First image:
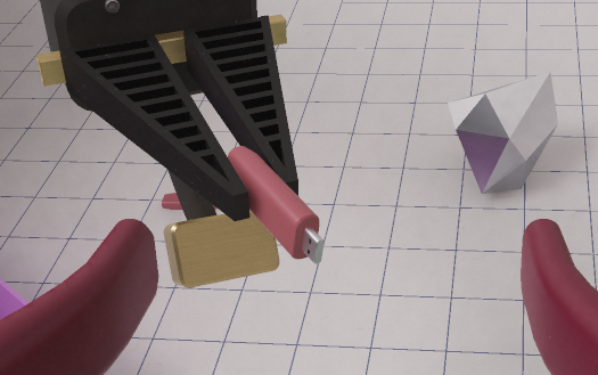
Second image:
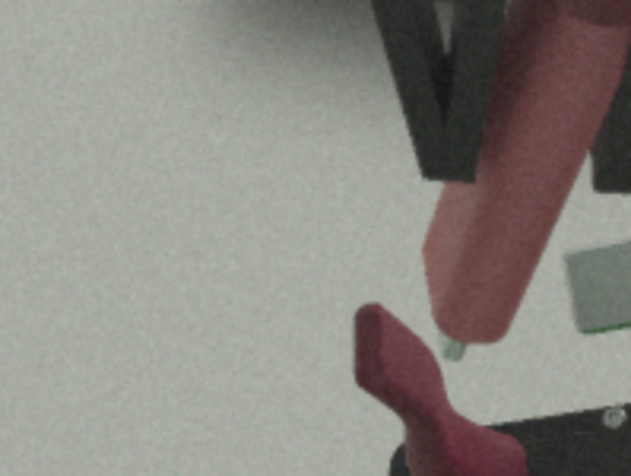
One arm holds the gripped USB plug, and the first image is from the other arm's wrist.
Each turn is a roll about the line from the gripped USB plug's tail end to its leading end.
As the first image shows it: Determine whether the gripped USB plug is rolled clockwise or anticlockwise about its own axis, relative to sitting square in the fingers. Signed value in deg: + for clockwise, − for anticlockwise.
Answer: 9

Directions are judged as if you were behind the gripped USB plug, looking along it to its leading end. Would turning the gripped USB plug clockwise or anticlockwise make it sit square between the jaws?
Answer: clockwise

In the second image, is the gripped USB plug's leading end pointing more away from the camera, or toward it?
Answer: away

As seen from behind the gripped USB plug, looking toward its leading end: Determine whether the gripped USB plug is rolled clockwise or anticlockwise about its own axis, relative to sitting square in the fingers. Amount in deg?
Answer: 9° anticlockwise
